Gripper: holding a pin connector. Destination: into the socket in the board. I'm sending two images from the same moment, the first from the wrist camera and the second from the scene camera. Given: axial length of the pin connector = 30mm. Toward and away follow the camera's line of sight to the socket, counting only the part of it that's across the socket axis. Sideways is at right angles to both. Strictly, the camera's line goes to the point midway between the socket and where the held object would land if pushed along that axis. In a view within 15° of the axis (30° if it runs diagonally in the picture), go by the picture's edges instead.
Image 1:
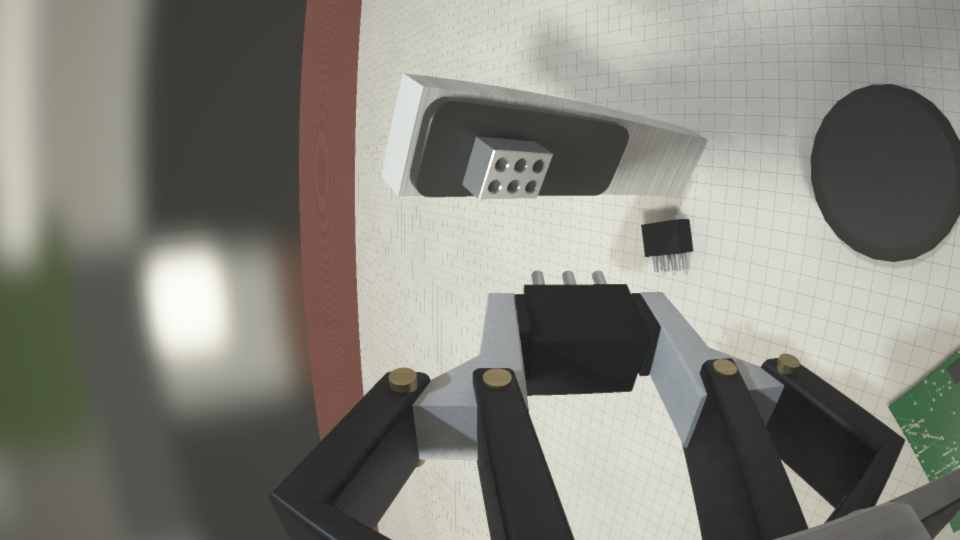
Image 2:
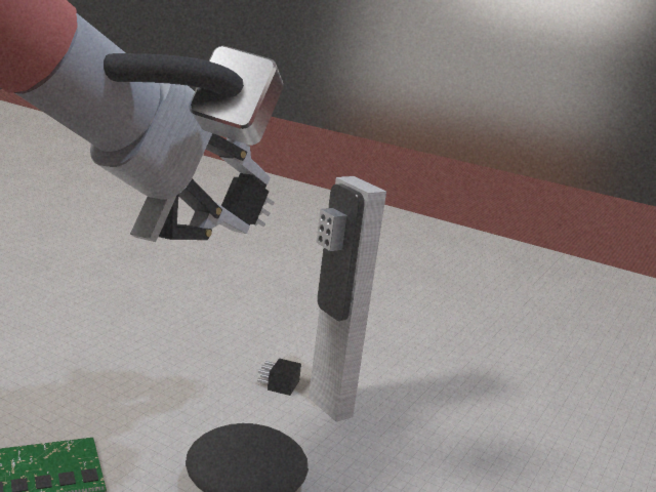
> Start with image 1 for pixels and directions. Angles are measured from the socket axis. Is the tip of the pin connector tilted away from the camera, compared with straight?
Yes
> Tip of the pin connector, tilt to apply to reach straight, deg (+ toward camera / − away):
28°
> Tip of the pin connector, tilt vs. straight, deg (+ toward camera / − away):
-28°
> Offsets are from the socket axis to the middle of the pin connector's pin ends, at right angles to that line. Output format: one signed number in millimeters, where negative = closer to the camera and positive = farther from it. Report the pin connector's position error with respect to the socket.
-6.1
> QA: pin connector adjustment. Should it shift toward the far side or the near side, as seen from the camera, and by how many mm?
Far side, 6.1 mm
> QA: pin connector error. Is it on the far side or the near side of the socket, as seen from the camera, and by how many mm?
Near side, 6.1 mm
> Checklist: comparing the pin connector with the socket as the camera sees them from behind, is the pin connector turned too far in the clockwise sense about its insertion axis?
No
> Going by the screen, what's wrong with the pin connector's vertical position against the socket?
It's low
